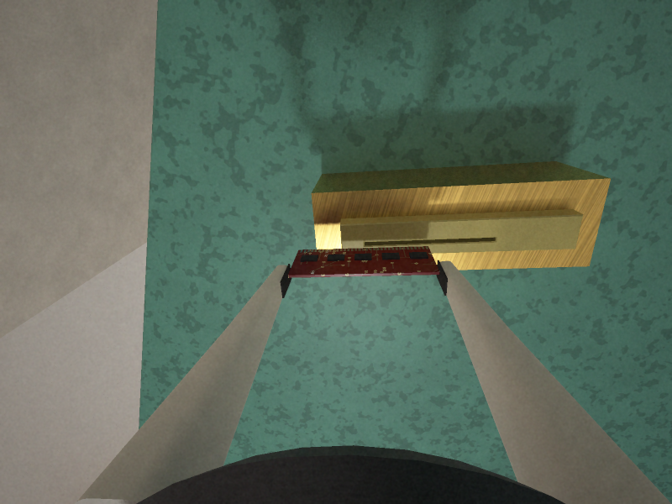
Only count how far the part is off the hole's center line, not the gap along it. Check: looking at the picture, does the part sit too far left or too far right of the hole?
Too far left
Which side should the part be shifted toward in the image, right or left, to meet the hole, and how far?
Right, 36.3 mm
